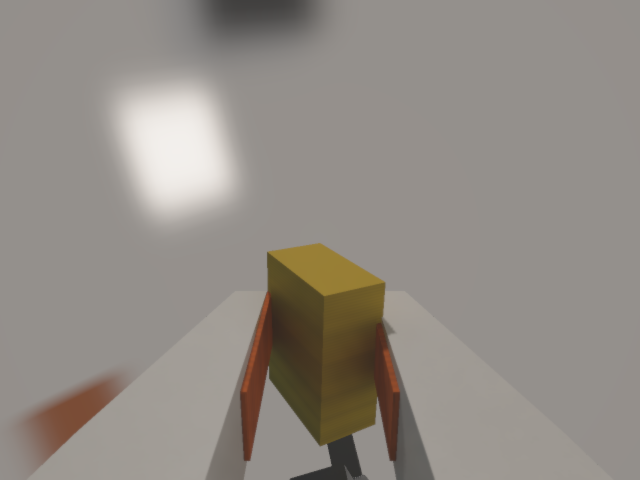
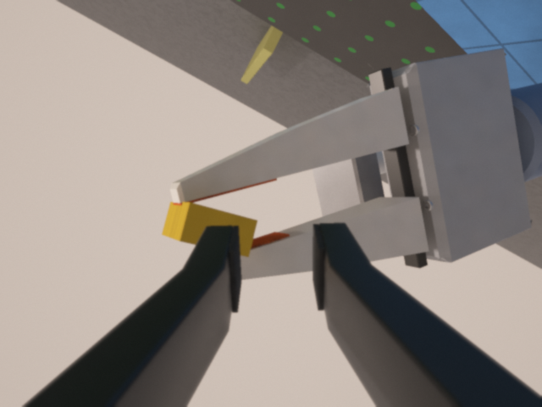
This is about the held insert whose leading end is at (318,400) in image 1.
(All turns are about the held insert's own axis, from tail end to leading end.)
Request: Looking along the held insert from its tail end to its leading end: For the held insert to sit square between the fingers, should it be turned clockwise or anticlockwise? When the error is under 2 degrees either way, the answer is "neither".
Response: Clockwise
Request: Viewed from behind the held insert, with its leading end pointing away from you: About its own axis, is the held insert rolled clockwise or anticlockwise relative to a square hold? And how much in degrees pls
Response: Anticlockwise, 29 degrees
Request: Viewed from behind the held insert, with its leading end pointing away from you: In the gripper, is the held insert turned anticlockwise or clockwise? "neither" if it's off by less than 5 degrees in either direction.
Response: Anticlockwise
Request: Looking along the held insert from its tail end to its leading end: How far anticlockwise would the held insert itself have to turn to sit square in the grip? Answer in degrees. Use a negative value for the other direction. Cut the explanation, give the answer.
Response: -29
